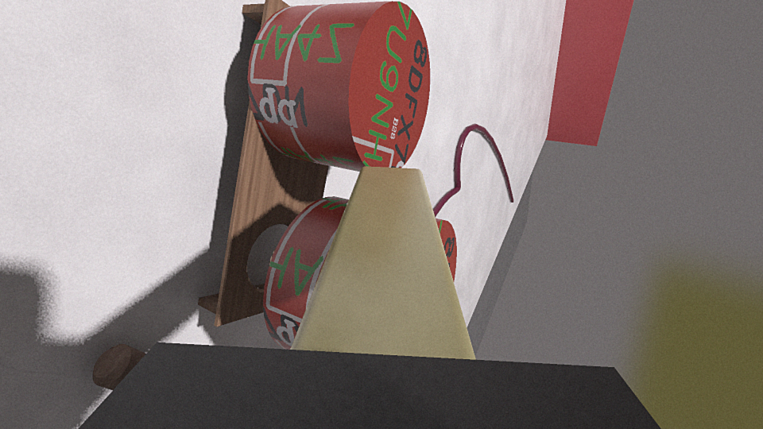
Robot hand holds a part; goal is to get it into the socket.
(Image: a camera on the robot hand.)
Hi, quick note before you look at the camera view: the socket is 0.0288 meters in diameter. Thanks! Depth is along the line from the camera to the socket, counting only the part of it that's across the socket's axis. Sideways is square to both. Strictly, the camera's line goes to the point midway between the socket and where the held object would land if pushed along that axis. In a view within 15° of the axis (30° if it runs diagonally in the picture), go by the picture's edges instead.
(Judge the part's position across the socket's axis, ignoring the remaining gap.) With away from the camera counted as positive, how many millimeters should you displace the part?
7.4 mm
